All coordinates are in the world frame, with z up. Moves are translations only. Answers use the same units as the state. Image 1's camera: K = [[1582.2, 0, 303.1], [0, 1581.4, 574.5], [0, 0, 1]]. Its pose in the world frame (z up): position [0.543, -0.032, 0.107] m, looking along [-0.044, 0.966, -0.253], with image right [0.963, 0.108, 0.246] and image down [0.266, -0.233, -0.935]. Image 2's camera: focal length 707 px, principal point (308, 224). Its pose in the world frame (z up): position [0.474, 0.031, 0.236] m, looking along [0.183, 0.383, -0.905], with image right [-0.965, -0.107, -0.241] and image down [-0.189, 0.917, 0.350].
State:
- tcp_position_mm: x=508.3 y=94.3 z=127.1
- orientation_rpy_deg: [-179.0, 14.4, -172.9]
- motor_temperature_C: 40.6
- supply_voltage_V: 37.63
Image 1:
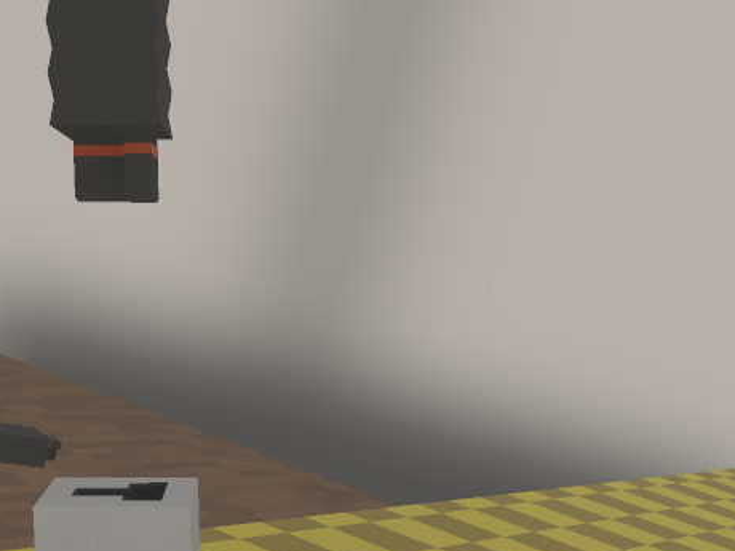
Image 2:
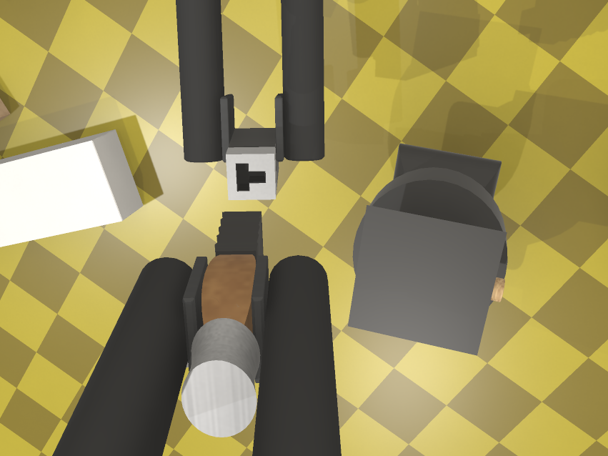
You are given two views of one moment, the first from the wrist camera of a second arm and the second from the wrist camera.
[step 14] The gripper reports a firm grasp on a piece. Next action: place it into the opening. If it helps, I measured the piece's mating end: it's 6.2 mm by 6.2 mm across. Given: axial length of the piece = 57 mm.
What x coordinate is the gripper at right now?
508.3 mm

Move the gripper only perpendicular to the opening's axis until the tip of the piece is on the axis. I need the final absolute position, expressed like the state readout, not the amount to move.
x=508.8 y=90.0 z=127.2
